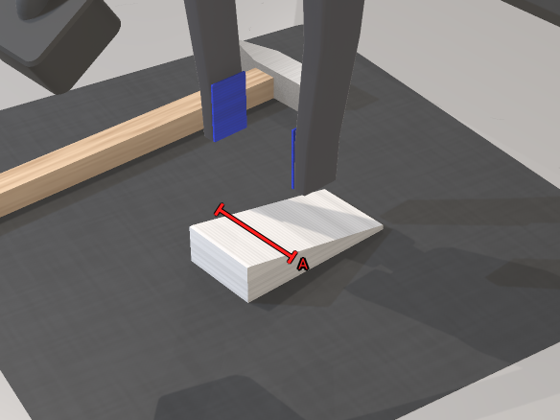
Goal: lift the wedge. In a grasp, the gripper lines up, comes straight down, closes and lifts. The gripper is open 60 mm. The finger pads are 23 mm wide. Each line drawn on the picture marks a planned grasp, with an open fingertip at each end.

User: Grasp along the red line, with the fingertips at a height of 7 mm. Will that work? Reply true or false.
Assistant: false
